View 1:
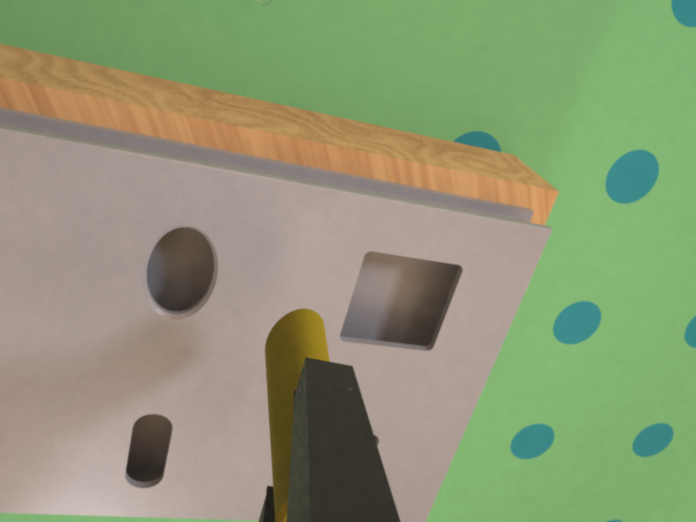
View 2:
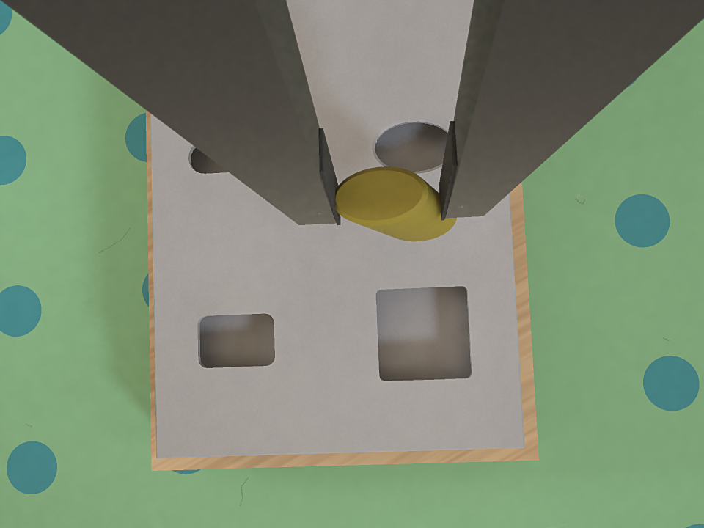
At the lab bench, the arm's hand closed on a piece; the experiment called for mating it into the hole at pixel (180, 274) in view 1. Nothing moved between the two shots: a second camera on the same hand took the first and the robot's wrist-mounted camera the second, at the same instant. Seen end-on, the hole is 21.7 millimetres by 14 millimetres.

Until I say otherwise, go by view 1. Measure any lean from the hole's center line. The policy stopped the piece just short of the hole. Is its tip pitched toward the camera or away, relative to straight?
Its tip is pitched toward the camera.
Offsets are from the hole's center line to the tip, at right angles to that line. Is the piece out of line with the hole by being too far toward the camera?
No
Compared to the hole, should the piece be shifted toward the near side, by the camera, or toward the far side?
Toward the near side, 6.5 mm.
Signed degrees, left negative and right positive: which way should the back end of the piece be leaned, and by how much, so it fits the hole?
+3°
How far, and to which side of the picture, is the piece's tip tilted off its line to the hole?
3° to the right
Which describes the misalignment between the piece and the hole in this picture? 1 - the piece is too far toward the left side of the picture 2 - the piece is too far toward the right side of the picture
2
